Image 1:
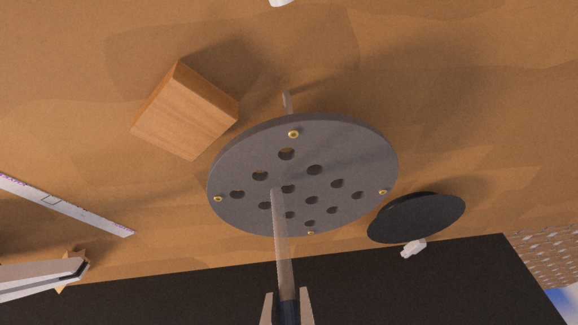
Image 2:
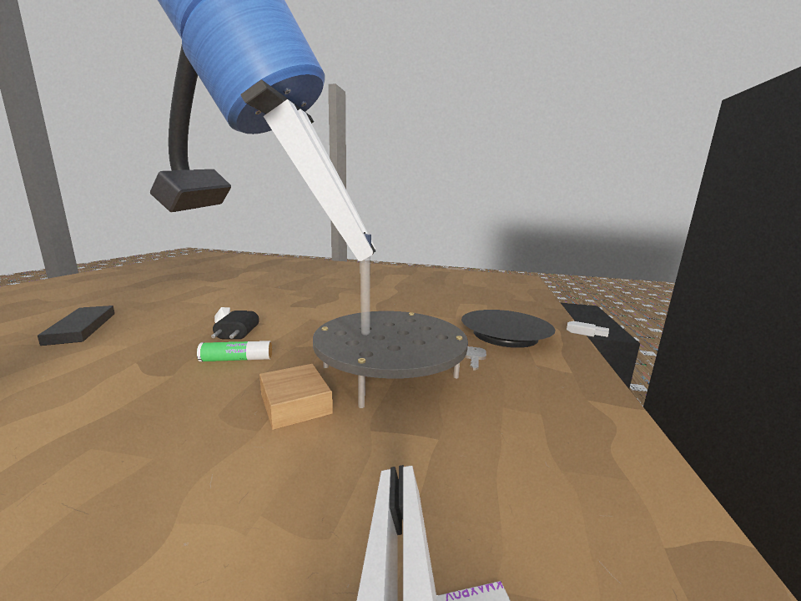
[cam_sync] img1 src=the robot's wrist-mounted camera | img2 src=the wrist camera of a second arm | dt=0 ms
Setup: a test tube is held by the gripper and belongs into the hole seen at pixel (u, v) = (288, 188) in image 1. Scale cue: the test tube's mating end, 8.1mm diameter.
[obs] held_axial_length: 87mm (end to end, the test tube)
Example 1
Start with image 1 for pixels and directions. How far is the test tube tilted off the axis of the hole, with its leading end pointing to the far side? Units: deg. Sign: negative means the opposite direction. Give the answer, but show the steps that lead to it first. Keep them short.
Leading end at (275, 187)
50 mm back along its center line: (283, 259)
If it were straight, that would be at (283, 259)
The difference has a component of 0.6 px to the near side
At about 0.71 px/mm, that's 0.6 / 0.71 = 0.8 mm
Its tail end leans asin(0.8 / 50) = 1° that way, so its leading end points to the far side
Answer: 1
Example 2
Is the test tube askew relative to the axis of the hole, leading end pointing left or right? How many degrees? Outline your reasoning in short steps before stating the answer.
Leading end at (275, 187)
50 mm back along its center line: (283, 259)
If it were straight, that would be at (283, 259)
The difference has a component of 0.7 px right
At about 1.81 px/mm, that's 0.7 / 1.81 = 0.4 mm
Its tail end leans asin(0.4 / 50) = 0° that way
Answer: 0°
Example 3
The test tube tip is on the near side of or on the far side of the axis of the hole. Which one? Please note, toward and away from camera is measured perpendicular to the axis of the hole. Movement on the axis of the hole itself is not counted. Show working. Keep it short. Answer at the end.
Image 1: leading end at (275, 187), hole at (288, 188)
Image 2: leading end at (365, 335), hole at (378, 337)
Let g be the gap along the axis, d the offset away from image 1's camera, and s the offset to the right in image 1
s ≈ -8.7 mm
In image 1 it looks -2.2 mm out along the axis: 0.81 g + 0.58 d + 0.02 s = -2.2
In image 2 it looks -11.6 mm across the axis (right is positive): 0.97 d + 0.24 s = -11.6
Solving: g = 4.5 mm, d = -9.8 mm
Answer: near side
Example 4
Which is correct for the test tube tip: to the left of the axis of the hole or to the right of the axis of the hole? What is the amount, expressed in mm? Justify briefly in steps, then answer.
Leading end at (275, 187), hole at (288, 188)
Gap along the axis ≈ 4.5 mm
Pushed straight in, it lands at (275, 182)
Its miss has a component of 12.3 px left
Scale that way ≈ 1.42 px/mm
Offset = 12.3 / 1.42 = 8.7 mm
Answer: left, 8.7 mm
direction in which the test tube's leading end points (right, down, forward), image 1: [-0.12, -0.73, 0.67]
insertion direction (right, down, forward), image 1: [-0.11, -0.74, 0.66]
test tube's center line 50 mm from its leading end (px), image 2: (365, 279)
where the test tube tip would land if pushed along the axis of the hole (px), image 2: (365, 340)
